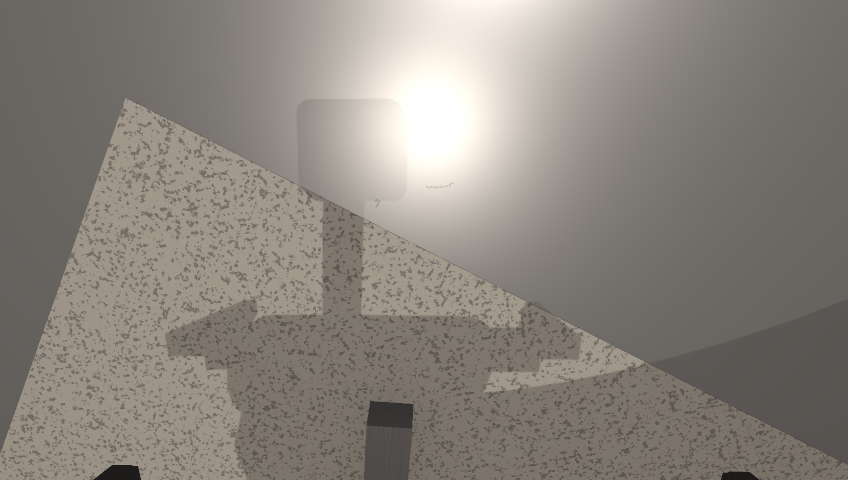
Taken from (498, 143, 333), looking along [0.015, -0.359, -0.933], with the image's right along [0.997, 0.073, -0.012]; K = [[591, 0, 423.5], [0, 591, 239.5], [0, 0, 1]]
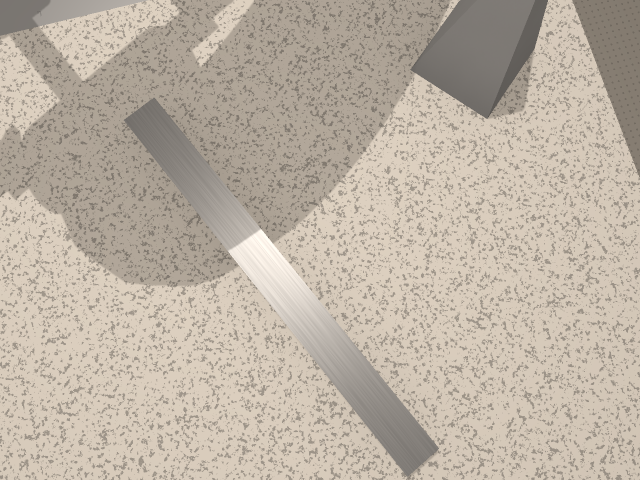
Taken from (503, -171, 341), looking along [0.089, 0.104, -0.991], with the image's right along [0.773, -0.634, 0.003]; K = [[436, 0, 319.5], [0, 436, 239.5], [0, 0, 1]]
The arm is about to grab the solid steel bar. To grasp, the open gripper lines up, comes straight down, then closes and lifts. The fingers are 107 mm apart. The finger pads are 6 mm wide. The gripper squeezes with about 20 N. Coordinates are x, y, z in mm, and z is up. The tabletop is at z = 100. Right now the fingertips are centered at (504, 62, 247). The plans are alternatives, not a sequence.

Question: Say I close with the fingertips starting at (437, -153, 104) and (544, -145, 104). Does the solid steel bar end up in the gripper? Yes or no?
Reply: Yes

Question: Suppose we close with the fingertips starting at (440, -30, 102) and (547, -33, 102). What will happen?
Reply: It swings in the fingers, since they grip too far from its center of mass.

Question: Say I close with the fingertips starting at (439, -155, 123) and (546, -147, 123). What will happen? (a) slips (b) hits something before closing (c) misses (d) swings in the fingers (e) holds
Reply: c

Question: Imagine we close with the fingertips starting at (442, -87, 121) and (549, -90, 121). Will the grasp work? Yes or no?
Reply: No
